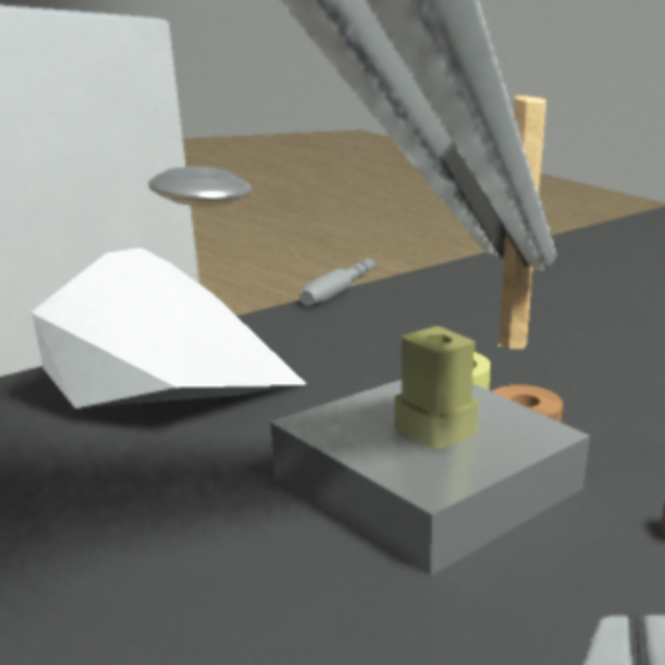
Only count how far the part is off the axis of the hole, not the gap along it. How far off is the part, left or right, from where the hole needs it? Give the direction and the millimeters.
19 mm right

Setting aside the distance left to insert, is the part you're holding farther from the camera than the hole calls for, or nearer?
Nearer

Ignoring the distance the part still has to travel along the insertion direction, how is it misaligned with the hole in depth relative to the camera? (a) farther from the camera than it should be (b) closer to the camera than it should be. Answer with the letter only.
b
